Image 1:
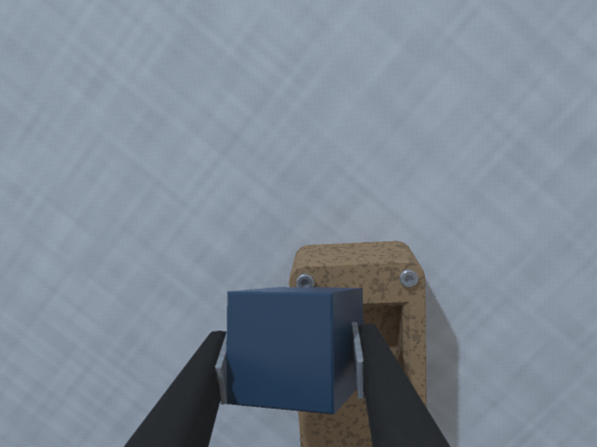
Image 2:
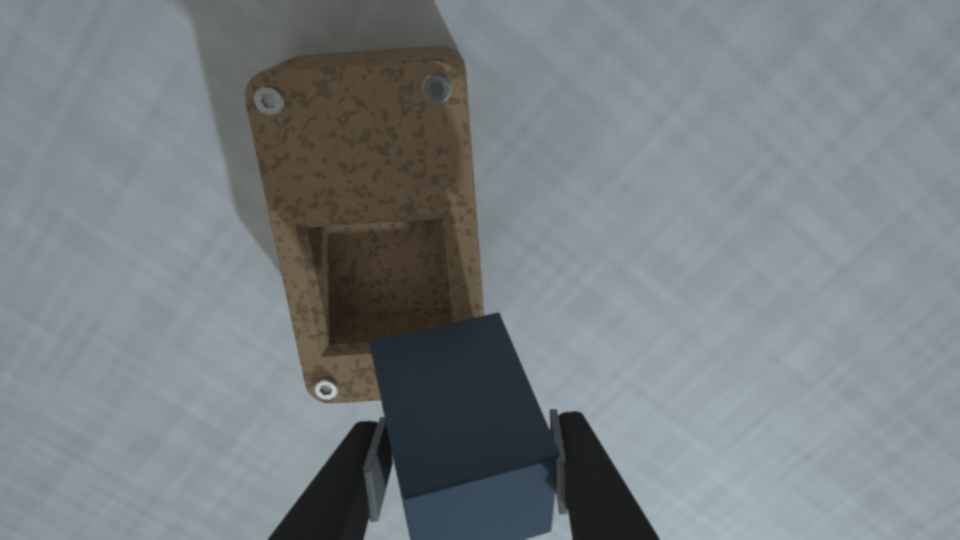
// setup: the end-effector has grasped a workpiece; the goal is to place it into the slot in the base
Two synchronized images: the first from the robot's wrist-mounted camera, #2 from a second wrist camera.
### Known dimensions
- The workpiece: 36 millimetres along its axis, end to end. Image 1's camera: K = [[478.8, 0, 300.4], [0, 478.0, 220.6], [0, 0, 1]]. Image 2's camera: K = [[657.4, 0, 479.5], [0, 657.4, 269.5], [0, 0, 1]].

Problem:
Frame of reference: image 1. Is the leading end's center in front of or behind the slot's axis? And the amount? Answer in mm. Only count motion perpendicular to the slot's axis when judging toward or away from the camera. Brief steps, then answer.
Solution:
Image 1: leading end at (319, 331), slot at (359, 351)
Image 2: leading end at (438, 367), slot at (382, 288)
Let g be the gap along the axis, d the offset away from image 1's camera, and s the offset to the right in image 1
s ≈ -12.2 mm
In image 1 it looks -6.8 mm out along the axis: 0.46 g + 0.89 d + 0.07 s = -6.8
In image 2 it looks 13.2 mm out along the axis: 0.45 g - 0.83 d + 0.33 s = 13.2
Solving: g = 13.3 mm, d = -13.5 mm
=> 13.5 mm in front

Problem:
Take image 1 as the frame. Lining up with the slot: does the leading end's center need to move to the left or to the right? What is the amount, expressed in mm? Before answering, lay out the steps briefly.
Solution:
Leading end at (319, 331), slot at (359, 351)
Gap along the axis ≈ 13.2 mm
Pushed straight in, it lands at (320, 314)
Its miss has a component of 36.7 px to the left
Scale that way ≈ 3.01 px/mm
Offset = 36.7 / 3.01 = 12.2 mm
=> 12.2 mm right

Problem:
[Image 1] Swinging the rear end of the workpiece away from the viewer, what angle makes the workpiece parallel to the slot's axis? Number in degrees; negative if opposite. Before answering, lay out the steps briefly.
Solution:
Leading end at (319, 331)
30 mm back along its center line: (285, 346)
If it were straight, that would be at (317, 385)
The difference has a component of 34.5 px toward the viewer
At about 3.75 px/mm, that's 34.5 / 3.75 = 9.2 mm
Its rear end leans asin(9.2 / 30) = 18° that way, so its leading end points away from the viewer
=> +18

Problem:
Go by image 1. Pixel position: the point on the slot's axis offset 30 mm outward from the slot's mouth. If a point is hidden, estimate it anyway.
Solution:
(365, 402)

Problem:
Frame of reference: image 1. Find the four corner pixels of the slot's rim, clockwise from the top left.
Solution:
(311, 311), (403, 307), (404, 390), (317, 392)

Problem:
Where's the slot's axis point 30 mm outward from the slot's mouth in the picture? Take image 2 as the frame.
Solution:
(362, 358)

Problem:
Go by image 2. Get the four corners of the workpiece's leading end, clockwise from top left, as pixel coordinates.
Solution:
(371, 340), (496, 312), (496, 390), (386, 417)

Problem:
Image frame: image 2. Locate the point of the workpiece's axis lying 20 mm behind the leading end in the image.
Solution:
(462, 444)

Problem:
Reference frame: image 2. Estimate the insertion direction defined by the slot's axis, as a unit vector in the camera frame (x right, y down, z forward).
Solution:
[-0.01, -0.41, 0.91]

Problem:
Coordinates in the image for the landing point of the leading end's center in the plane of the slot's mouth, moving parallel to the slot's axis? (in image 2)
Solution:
(441, 336)
